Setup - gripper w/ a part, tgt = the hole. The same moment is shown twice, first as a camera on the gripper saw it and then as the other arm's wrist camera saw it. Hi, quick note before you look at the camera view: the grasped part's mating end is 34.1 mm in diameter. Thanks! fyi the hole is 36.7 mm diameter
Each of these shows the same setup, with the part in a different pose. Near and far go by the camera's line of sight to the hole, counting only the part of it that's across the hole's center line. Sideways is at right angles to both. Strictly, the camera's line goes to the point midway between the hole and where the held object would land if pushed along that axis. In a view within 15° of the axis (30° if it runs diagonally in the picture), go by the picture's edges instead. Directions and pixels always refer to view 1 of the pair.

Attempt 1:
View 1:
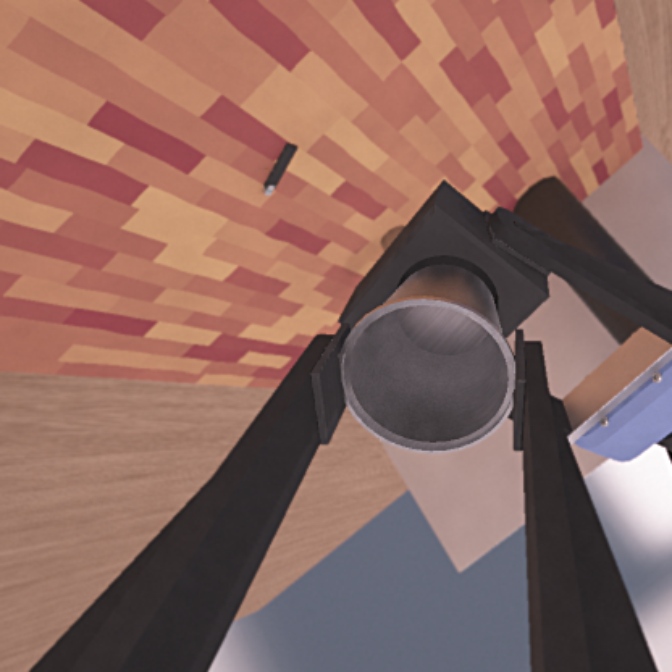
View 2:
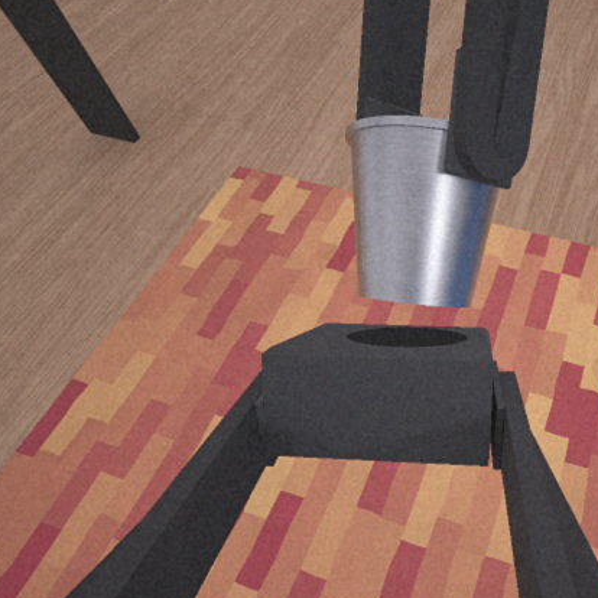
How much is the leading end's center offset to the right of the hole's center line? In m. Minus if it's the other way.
+0.0001

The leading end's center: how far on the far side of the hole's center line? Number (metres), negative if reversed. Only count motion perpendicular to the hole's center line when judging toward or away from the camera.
-0.0023

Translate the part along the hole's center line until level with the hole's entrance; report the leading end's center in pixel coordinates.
[448, 297]

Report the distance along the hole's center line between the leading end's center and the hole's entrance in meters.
0.0106 m

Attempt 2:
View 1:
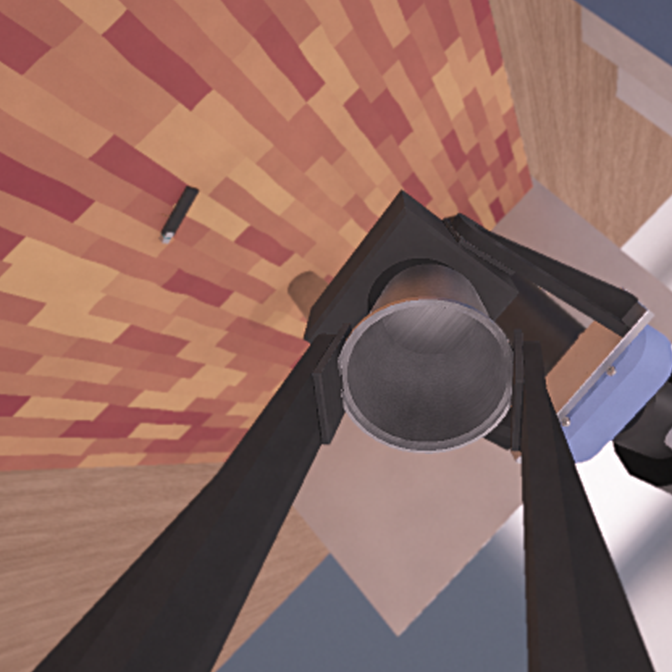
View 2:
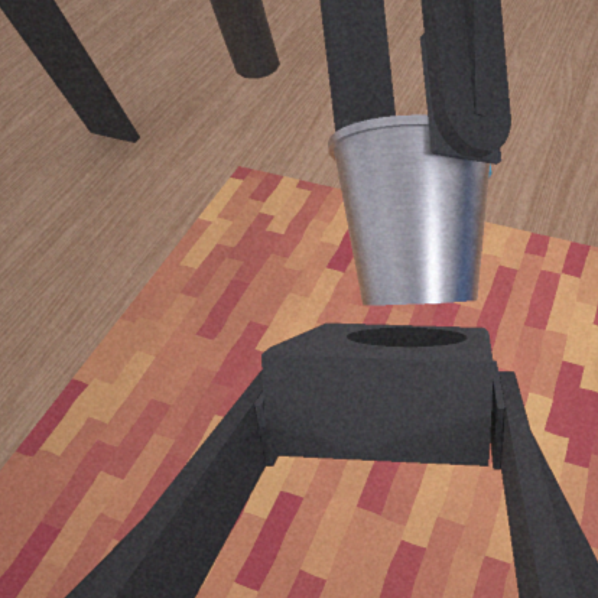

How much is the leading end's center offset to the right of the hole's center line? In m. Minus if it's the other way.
+0.0032

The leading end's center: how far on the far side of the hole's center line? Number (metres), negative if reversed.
-0.0023

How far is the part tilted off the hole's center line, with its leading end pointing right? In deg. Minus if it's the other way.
+6

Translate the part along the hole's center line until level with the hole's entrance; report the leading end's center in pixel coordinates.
[427, 300]

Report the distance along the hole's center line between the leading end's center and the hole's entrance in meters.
0.0103 m

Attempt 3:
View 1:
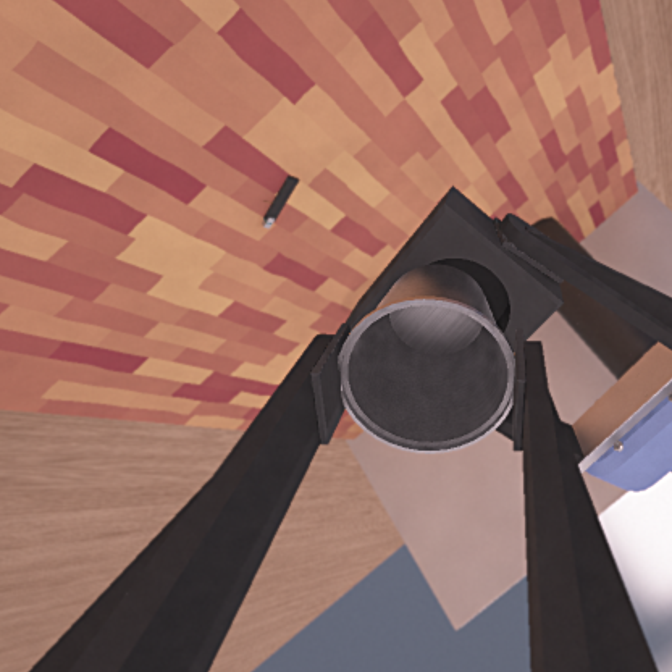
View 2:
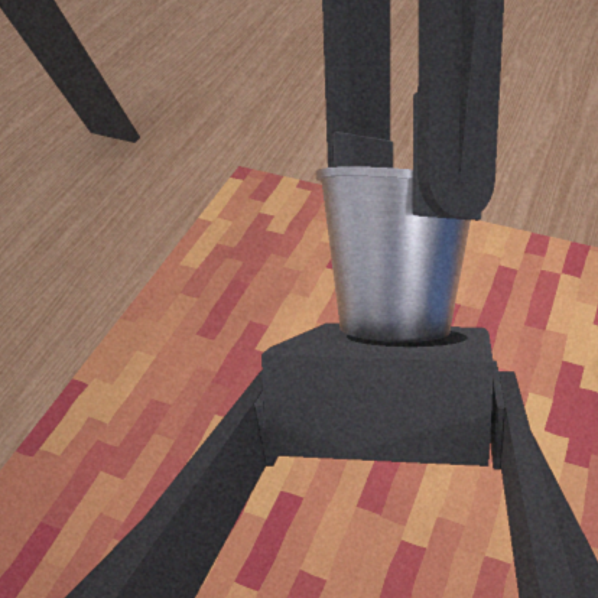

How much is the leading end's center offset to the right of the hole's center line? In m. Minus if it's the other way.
-0.0060

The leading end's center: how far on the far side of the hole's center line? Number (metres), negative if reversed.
+0.0020

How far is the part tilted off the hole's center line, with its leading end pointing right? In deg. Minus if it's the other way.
-3

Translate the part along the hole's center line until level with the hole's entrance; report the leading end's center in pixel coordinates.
[437, 310]

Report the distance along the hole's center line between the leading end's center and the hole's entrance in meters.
0.0012 m

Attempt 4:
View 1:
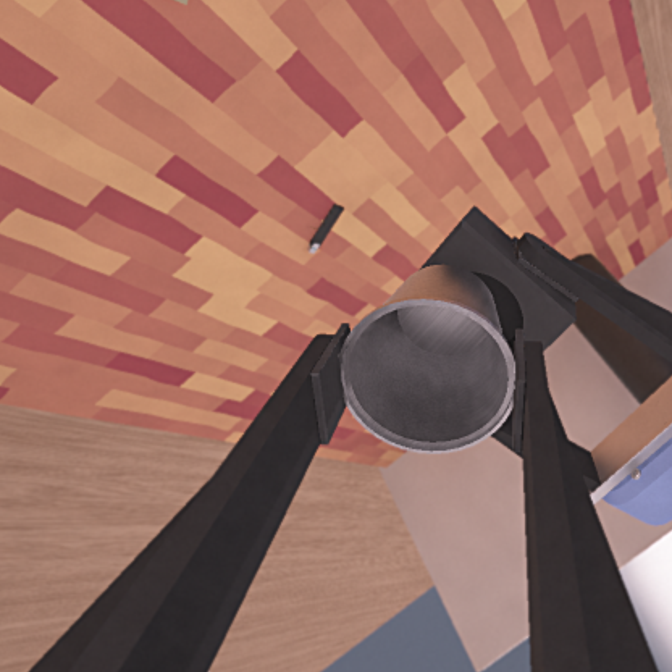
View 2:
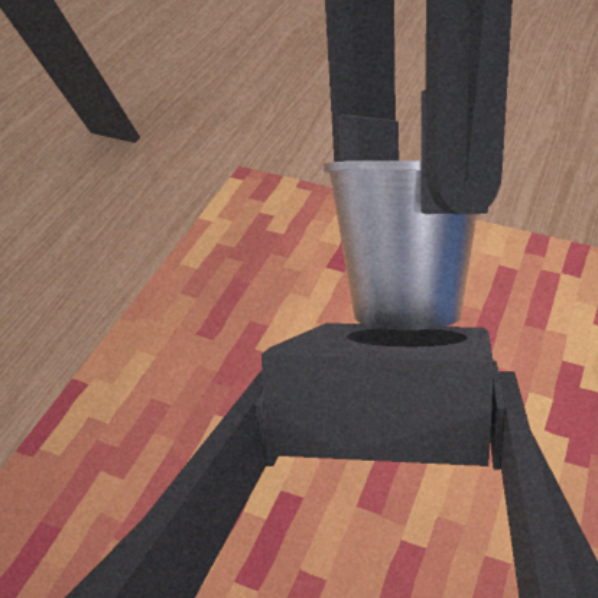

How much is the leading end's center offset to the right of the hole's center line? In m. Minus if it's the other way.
-0.0094

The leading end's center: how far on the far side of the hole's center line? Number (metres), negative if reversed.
-0.0014

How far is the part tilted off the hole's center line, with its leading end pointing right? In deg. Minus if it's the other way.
-6

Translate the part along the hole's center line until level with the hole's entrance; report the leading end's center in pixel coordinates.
[448, 307]

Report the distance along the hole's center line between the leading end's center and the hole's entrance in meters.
0.0049 m

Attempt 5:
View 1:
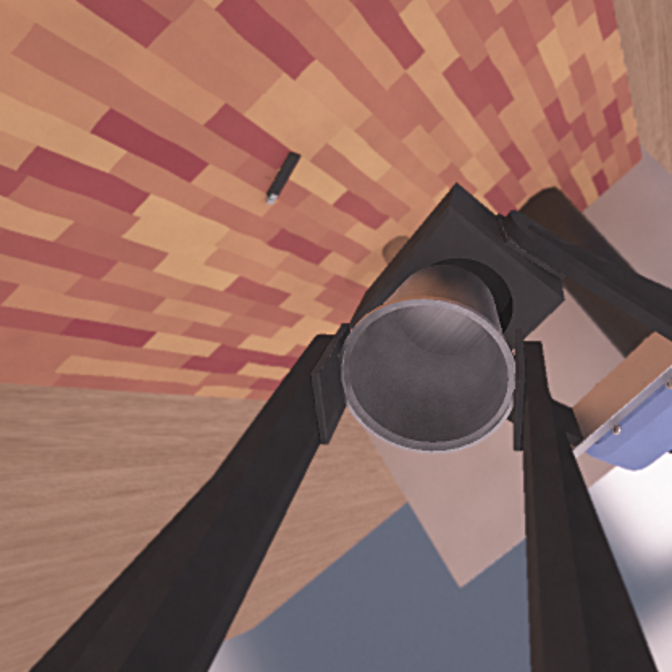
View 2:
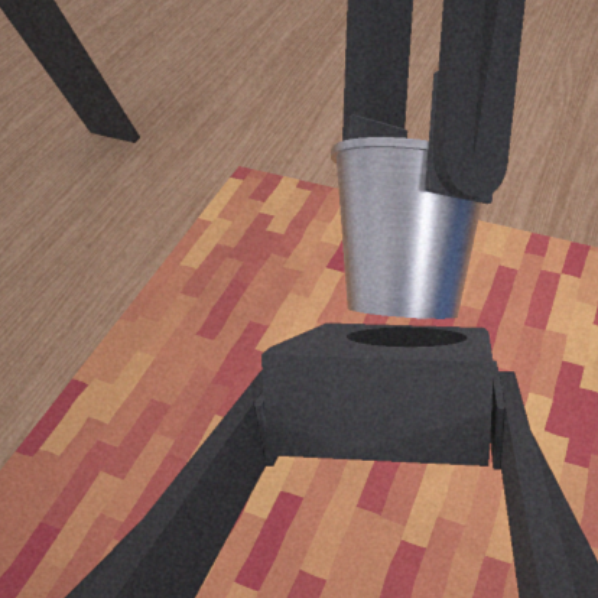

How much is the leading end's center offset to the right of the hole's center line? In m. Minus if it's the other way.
-0.0048

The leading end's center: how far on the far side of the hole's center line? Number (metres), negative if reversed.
-0.0004

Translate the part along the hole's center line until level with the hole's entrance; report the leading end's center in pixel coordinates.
[447, 303]

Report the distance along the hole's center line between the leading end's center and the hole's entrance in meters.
0.0067 m
